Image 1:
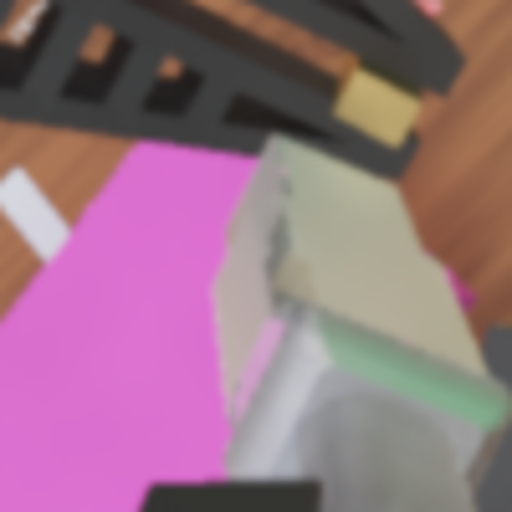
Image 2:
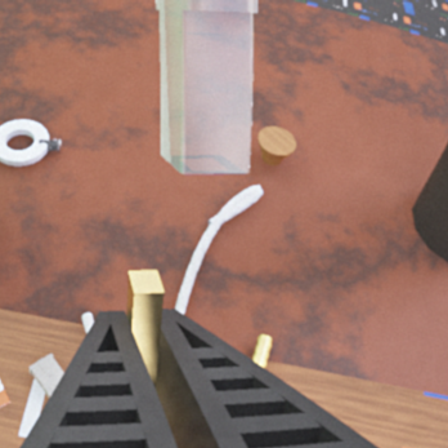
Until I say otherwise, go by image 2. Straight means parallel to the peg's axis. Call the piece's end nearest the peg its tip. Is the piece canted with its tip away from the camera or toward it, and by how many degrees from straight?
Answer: Tip toward the camera, 6.7°

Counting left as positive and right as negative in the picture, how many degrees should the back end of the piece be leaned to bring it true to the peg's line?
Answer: -2.1°

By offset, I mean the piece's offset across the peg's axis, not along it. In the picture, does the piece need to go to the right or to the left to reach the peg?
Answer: It needs to go to the left.

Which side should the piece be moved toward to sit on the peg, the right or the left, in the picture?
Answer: left
